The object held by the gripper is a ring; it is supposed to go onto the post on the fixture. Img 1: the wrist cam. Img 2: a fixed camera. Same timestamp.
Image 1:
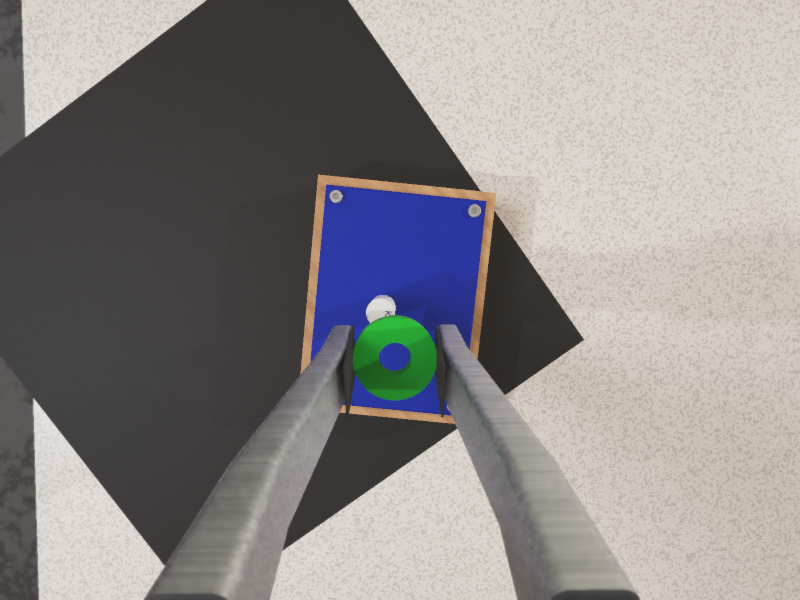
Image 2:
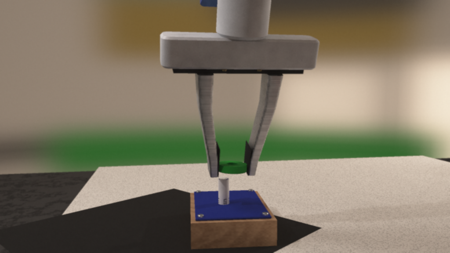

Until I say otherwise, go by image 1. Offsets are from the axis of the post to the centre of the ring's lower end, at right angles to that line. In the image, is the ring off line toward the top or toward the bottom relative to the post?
Toward the bottom
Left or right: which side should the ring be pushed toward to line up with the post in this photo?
left
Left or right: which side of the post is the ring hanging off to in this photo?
right
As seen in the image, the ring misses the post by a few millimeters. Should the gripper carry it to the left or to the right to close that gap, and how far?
To the left, 6.0 mm
